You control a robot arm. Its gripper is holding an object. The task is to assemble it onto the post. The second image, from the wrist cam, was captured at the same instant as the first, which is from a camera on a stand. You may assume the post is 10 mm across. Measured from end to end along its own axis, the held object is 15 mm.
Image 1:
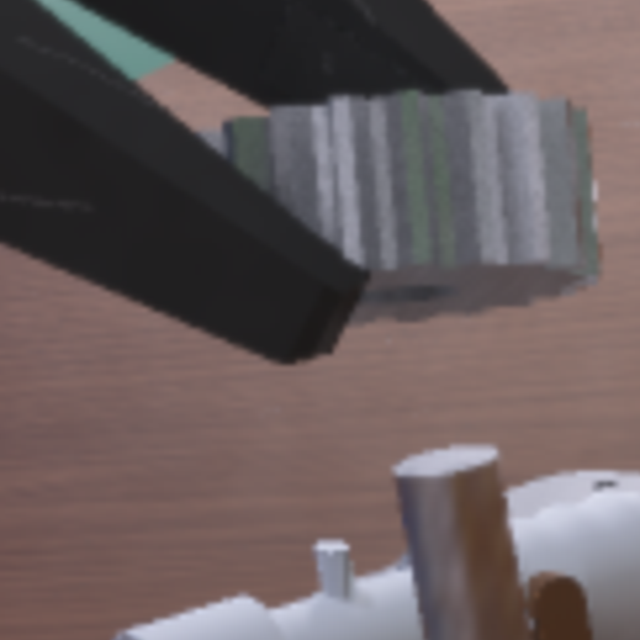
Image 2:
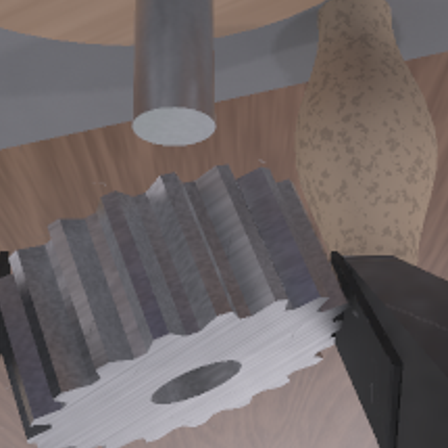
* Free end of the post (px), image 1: (445, 461)
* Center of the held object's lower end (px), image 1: (401, 295)
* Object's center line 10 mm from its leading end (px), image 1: (392, 187)
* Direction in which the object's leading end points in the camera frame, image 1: [0.09, 0.99, -0.07]
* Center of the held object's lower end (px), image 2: (149, 258)
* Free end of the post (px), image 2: (174, 127)
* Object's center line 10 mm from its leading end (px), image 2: (179, 337)
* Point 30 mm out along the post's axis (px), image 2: (173, 374)
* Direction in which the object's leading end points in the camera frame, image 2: [-0.36, -0.83, 0.42]
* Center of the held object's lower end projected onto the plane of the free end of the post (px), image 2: (150, 127)
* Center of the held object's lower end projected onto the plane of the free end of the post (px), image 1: (433, 469)
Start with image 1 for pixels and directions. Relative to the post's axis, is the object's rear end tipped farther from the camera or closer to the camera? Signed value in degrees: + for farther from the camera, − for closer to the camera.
+19.8
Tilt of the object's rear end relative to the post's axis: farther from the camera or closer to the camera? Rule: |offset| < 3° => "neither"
Farther
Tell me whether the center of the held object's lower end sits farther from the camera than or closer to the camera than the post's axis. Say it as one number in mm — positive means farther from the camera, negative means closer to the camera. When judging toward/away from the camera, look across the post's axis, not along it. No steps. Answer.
-2.5
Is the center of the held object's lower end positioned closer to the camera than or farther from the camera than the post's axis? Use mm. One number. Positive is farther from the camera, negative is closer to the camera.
-2.5
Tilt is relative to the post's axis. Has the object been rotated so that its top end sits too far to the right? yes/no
yes
